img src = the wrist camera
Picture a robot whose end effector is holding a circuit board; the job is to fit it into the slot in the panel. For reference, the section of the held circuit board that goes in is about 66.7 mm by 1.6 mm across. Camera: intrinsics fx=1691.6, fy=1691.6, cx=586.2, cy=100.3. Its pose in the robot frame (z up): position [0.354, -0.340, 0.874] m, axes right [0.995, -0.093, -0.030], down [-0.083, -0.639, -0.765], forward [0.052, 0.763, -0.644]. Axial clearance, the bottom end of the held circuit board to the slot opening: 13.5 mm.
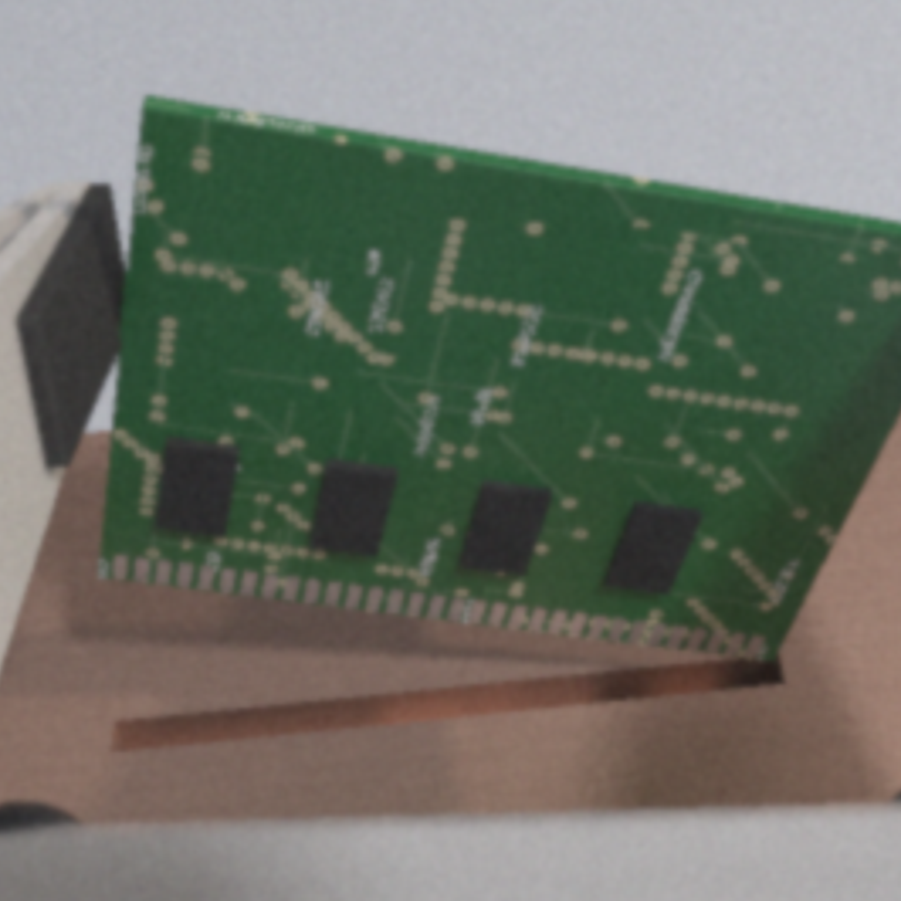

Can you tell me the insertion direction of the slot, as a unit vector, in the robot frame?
[0.00, 0.00, -1.00]

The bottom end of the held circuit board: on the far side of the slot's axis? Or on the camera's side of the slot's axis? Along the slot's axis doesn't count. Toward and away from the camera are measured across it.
Far side

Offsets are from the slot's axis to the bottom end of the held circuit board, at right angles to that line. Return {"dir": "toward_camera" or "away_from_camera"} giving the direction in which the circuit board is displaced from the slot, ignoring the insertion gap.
{"dir": "away_from_camera"}

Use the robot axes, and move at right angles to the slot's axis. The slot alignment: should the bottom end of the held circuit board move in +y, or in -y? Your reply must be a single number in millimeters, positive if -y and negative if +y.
1.3

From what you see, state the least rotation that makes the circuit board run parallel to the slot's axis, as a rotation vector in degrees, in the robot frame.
[1, -15, 0]

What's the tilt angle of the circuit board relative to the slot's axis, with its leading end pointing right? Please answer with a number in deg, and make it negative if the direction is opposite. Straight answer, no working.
-15

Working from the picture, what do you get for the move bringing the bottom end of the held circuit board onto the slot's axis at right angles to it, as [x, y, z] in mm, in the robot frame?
[-0.7, -1.3, 0.0]

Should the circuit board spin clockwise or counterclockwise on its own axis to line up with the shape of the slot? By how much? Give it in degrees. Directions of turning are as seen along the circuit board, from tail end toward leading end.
Counterclockwise, 5°

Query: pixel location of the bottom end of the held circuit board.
[446, 614]

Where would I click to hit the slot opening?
[450, 702]

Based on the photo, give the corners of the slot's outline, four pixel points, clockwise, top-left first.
[114, 721], [779, 653], [785, 684], [109, 752]

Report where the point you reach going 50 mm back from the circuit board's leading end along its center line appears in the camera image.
[558, 246]

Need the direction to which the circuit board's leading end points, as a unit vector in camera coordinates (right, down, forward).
[-0.23, 0.77, 0.59]

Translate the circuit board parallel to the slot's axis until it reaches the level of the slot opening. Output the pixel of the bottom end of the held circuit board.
[457, 689]
